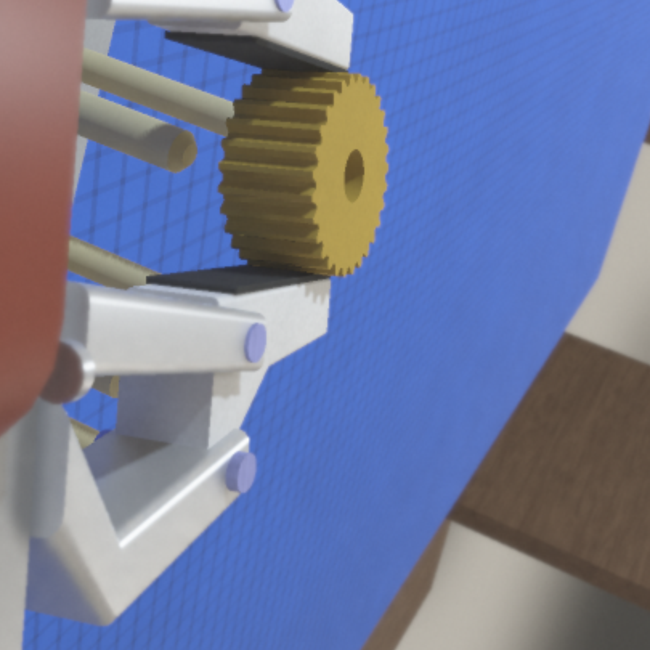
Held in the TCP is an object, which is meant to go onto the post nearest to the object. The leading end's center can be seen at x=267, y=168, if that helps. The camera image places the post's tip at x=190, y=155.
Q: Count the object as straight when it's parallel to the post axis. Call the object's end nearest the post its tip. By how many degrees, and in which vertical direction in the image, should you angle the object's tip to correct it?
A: 14° up
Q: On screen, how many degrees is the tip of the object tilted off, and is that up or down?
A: 14°, down
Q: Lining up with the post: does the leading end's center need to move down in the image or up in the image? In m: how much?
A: 0.0023 m down
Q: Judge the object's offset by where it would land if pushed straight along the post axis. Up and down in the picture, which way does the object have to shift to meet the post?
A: Down
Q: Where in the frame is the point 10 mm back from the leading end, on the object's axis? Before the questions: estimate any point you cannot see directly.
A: x=333, y=174
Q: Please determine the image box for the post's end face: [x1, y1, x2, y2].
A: [182, 143, 197, 166]
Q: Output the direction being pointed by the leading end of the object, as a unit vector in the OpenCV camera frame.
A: [-0.97, -0.10, 0.23]
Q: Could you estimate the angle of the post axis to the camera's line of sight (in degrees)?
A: 60
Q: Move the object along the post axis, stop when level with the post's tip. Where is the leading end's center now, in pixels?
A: x=194, y=140
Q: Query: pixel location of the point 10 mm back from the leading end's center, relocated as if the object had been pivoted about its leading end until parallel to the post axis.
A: x=329, y=191
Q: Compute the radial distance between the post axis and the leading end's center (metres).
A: 0.0023
